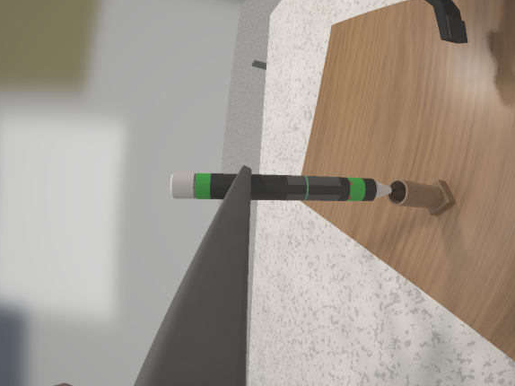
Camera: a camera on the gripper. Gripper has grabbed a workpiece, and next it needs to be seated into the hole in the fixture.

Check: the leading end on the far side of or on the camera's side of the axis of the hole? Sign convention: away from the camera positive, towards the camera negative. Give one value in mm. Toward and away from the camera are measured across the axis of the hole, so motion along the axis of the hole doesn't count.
0.9
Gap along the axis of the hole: 0.3 mm
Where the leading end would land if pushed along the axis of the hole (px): (396,190)
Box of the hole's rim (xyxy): [388, 180, 406, 203]
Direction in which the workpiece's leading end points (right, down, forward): [0.99, 0.02, 0.14]
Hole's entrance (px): (397,192)
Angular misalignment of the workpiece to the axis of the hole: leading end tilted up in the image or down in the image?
Up
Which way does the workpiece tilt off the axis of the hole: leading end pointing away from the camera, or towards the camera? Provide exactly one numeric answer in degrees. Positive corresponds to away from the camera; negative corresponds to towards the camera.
-15
